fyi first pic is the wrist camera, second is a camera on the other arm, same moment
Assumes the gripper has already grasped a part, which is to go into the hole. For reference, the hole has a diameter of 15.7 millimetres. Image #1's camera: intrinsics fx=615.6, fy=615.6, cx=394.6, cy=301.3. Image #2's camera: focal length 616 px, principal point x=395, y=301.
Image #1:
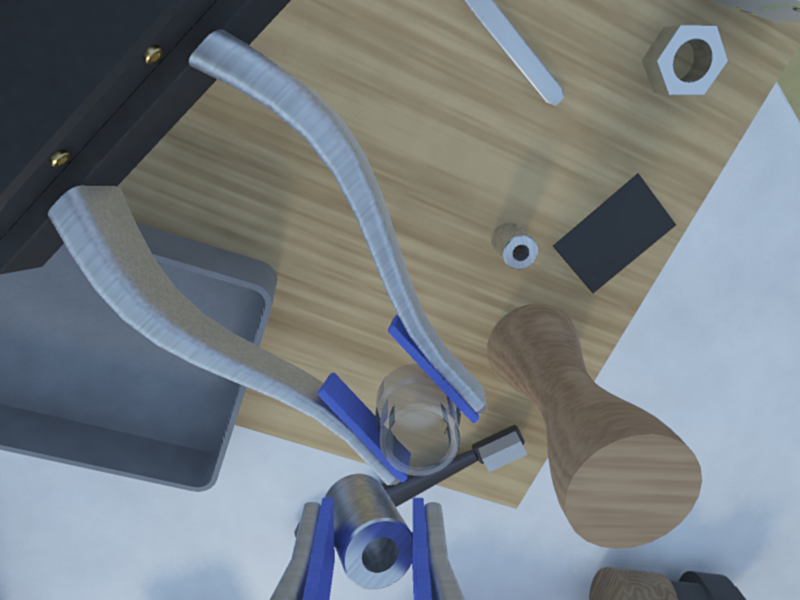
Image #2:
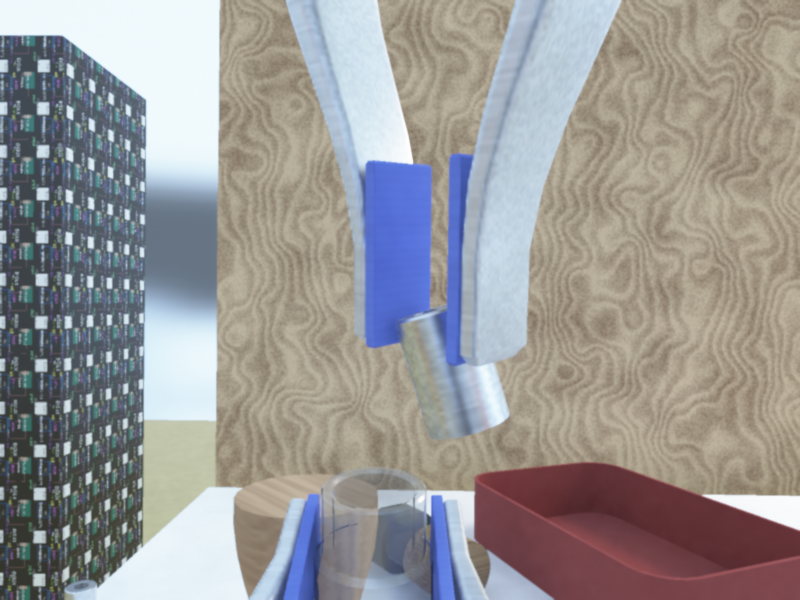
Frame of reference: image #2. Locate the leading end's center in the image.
x=468, y=423

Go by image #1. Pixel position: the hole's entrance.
x=420, y=440

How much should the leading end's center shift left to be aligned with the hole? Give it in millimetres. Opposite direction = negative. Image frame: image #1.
-15

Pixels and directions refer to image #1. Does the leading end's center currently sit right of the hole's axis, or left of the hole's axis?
Left

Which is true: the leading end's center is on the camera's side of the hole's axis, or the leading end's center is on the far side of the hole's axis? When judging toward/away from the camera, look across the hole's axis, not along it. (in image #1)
Far side

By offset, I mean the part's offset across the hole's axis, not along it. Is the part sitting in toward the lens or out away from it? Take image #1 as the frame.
out

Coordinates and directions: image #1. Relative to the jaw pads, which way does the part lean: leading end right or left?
Left

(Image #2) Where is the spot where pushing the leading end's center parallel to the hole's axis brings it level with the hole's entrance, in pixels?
x=466, y=498

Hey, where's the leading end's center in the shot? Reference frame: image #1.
x=354, y=504

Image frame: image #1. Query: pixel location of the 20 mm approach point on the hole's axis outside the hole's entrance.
x=423, y=486

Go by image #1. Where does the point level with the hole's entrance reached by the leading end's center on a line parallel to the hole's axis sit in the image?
x=358, y=471

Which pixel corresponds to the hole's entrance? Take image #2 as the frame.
x=373, y=487

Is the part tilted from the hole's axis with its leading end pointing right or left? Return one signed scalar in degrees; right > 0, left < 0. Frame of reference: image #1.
-17

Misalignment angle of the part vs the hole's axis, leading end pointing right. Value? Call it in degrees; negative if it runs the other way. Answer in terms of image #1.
-17

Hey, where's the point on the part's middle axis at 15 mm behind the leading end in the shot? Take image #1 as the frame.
x=371, y=538

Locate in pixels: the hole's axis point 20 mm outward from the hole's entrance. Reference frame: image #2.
x=373, y=385

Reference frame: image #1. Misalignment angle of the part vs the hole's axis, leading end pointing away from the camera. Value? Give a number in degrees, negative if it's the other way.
7

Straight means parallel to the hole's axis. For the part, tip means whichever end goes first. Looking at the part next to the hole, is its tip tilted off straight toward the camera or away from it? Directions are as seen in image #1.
Its tip is tilted off away from the camera.
